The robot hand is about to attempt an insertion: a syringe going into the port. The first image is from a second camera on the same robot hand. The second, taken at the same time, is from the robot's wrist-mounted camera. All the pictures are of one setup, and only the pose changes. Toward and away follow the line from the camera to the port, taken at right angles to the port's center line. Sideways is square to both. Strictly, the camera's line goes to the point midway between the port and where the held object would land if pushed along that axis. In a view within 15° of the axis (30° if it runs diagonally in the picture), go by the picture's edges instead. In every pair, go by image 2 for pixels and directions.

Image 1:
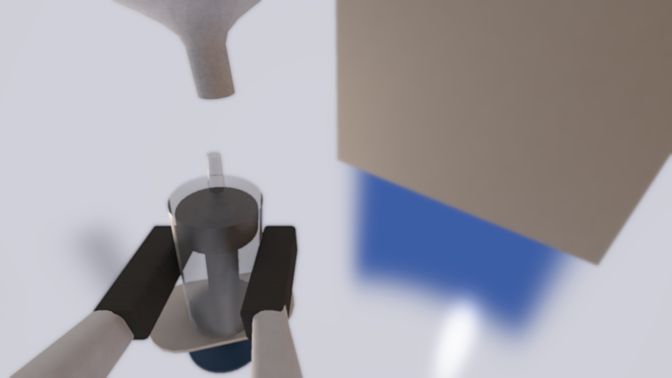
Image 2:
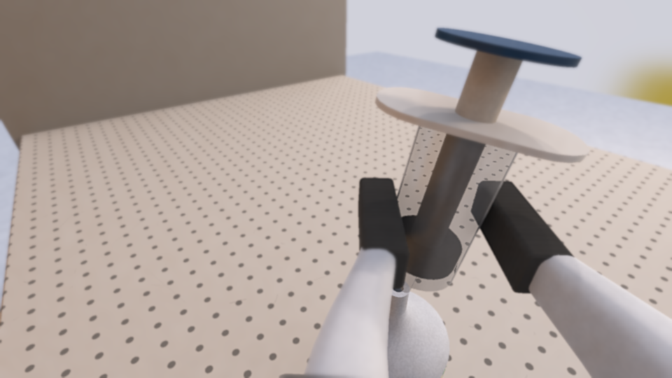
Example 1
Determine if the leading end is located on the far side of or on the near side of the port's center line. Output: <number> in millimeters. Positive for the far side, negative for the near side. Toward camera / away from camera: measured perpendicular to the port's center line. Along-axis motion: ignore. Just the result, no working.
-9.3

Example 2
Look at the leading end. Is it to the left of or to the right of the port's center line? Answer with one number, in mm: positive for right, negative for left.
2.4

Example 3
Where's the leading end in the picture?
(405, 289)

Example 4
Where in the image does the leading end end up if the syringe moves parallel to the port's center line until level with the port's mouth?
(401, 310)

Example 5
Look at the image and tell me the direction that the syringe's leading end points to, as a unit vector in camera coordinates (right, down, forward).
[-0.15, 0.83, 0.53]

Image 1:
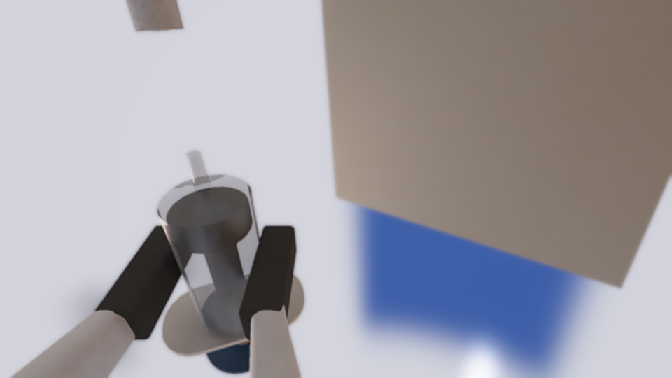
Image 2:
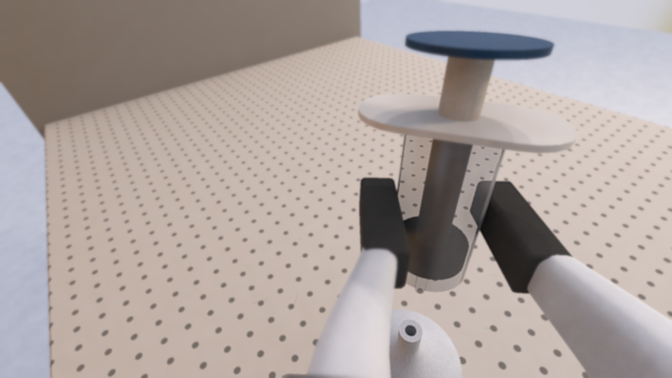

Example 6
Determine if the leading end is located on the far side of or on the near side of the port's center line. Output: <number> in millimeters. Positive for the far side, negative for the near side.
1.2

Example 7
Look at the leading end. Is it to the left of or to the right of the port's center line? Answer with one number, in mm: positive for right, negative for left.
0.4

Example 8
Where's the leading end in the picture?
(419, 290)

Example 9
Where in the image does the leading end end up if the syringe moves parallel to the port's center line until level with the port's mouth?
(412, 327)

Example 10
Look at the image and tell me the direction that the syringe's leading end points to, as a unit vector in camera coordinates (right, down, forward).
[-0.01, 0.84, 0.54]

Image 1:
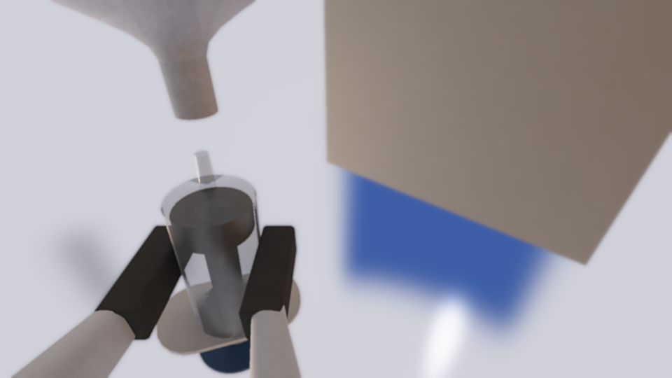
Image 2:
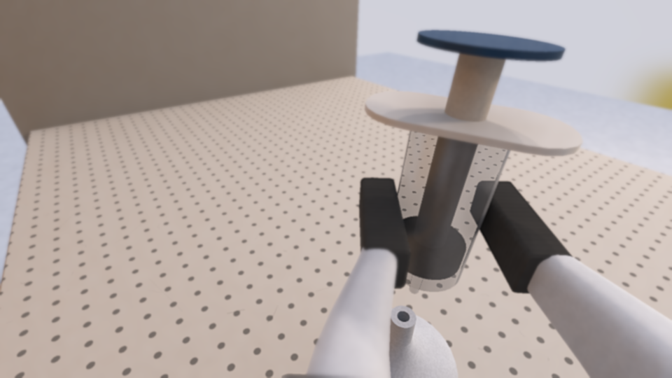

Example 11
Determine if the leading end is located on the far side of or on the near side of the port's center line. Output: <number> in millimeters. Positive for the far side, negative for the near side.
2.7

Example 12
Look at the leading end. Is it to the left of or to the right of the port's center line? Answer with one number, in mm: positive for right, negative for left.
1.6

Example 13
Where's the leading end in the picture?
(413, 290)

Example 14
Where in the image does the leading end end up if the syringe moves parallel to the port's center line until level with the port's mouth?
(409, 311)

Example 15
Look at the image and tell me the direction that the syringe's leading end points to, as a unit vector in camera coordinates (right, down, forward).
[-0.07, 0.84, 0.53]
